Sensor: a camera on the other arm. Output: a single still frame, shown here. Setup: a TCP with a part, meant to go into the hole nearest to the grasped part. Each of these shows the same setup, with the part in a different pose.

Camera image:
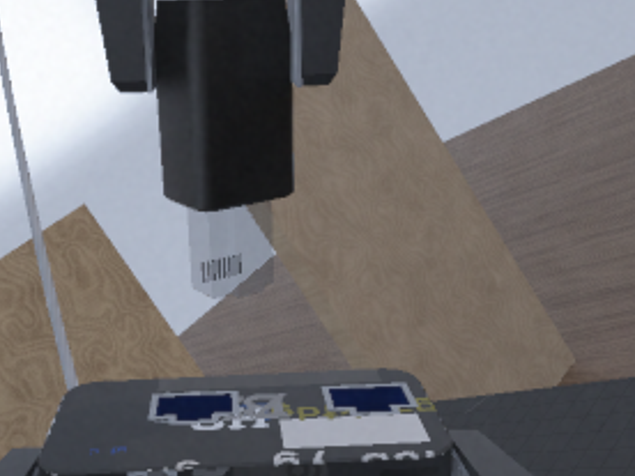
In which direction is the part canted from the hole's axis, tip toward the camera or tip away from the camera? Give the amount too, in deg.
Away, 3°
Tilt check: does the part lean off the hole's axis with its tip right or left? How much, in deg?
0°
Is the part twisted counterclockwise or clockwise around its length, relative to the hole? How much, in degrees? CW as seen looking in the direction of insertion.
Counterclockwise, 31°
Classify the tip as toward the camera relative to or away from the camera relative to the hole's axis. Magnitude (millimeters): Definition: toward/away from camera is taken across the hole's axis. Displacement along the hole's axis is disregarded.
Away, 5 mm
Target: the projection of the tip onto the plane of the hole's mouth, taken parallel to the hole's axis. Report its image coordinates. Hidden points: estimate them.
[237, 390]
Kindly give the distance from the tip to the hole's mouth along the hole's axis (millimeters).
18 mm

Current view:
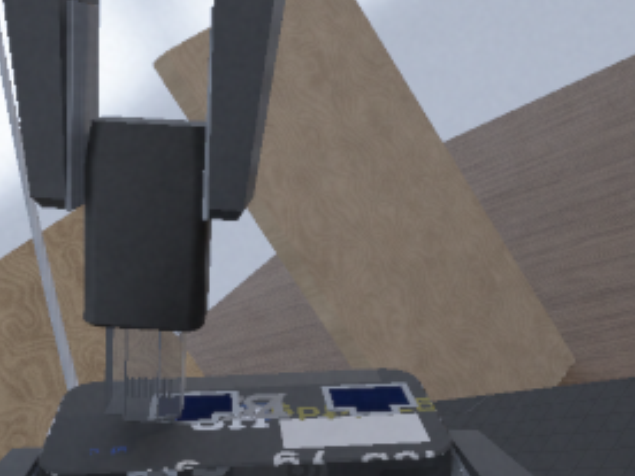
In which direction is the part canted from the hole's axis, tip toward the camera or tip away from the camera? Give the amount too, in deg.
Toward, 3°
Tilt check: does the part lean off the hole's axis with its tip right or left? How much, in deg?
Left, 5°
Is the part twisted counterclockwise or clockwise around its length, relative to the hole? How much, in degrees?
Clockwise, 4°
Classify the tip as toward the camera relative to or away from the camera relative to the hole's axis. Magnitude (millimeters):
Toward, 4 mm
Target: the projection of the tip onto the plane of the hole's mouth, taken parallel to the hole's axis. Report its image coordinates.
[146, 418]
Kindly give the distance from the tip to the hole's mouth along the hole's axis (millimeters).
2 mm

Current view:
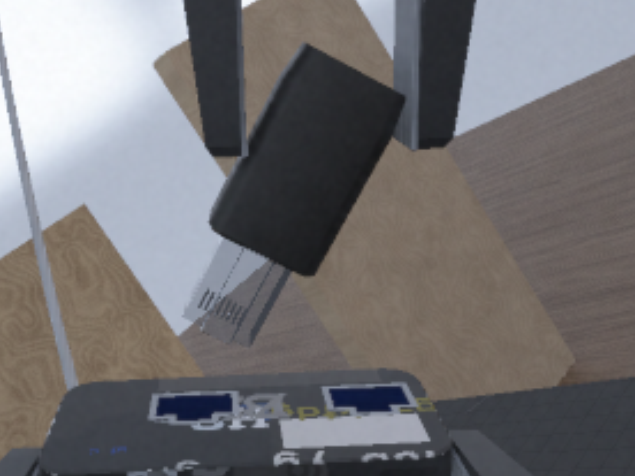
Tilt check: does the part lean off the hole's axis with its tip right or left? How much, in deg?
Left, 29°
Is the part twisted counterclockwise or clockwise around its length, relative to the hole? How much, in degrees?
Clockwise, 2°
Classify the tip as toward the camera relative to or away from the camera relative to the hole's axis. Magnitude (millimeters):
0 mm
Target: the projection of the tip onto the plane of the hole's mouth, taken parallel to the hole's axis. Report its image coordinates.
[220, 403]
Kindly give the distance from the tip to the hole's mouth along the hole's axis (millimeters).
13 mm

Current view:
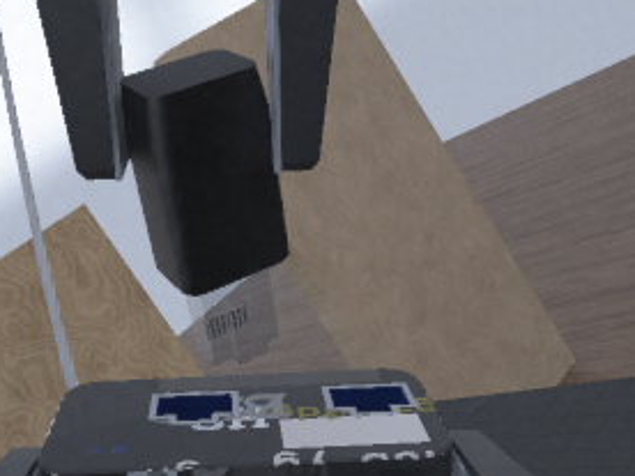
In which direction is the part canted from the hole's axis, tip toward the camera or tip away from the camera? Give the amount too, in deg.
Away, 14°
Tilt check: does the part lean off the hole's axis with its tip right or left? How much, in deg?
Right, 7°
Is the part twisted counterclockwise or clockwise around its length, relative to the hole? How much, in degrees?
Counterclockwise, 26°
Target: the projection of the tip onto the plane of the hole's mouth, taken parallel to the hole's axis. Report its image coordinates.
[240, 402]
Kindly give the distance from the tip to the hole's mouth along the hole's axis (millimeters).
10 mm

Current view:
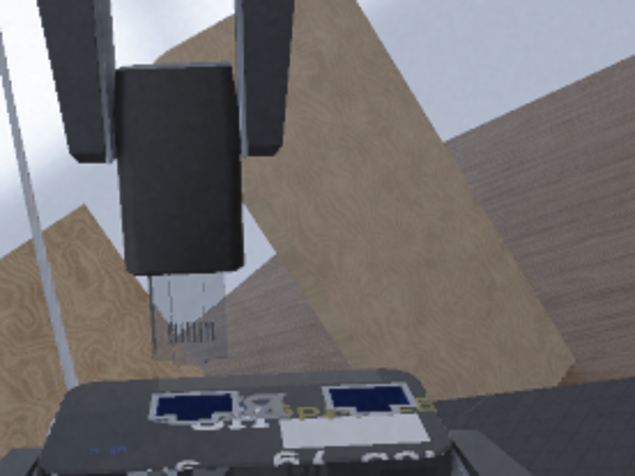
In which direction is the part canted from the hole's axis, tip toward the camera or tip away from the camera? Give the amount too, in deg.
0°
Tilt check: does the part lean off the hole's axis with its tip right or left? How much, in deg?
0°
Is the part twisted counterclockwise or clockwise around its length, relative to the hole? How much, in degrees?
0°
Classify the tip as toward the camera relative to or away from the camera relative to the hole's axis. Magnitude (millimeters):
0 mm
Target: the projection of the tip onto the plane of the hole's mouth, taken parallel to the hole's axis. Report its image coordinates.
[194, 404]
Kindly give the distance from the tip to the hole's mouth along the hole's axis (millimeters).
9 mm

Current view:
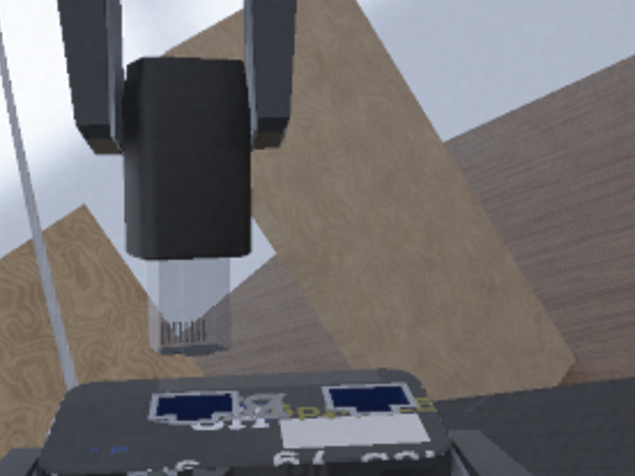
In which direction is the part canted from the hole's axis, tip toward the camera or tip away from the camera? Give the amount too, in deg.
Toward, 10°
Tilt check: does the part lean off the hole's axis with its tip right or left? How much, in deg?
Left, 2°
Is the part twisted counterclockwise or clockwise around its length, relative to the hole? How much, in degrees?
Counterclockwise, 20°
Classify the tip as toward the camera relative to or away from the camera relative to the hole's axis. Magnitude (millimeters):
0 mm
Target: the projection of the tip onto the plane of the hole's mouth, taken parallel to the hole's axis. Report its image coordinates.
[193, 404]
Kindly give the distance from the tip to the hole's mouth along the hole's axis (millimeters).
10 mm

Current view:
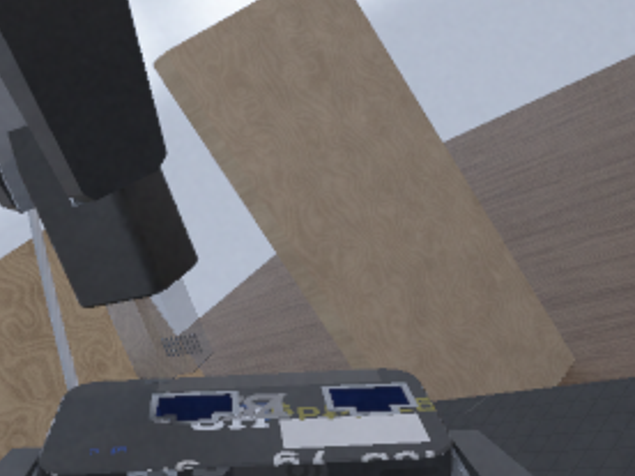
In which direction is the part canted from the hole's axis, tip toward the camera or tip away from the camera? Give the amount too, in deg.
Toward, 2°
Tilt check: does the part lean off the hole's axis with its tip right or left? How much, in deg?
Right, 19°
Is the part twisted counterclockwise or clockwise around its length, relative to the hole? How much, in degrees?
Clockwise, 31°
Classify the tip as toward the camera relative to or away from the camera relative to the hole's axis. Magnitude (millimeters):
Away, 4 mm
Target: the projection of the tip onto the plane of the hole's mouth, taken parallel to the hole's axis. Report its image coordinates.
[178, 396]
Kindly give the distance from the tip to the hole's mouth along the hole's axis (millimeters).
5 mm

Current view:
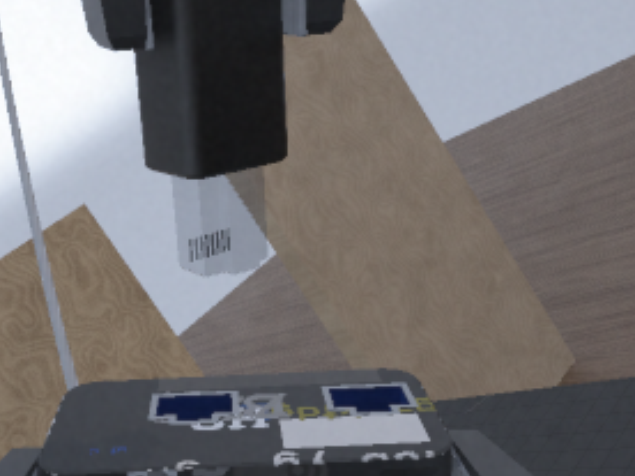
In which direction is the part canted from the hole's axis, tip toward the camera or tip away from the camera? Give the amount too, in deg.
Away, 2°
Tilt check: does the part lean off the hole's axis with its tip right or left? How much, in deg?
Right, 1°
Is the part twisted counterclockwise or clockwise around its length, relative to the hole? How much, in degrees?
Counterclockwise, 36°
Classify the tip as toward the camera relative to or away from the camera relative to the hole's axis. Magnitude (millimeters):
Toward, 5 mm
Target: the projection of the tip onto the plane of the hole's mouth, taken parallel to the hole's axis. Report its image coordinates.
[230, 417]
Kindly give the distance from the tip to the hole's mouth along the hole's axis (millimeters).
25 mm
